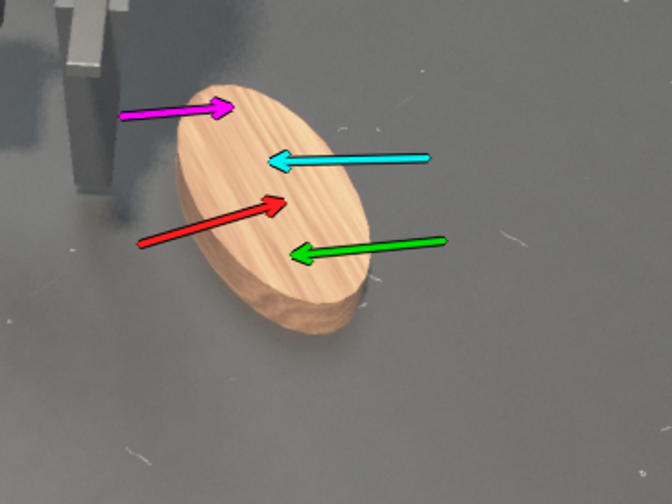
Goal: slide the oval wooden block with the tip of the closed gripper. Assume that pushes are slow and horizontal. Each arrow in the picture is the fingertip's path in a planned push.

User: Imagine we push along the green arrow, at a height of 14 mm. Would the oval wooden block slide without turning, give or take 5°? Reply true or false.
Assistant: false

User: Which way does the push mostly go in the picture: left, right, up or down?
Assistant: left
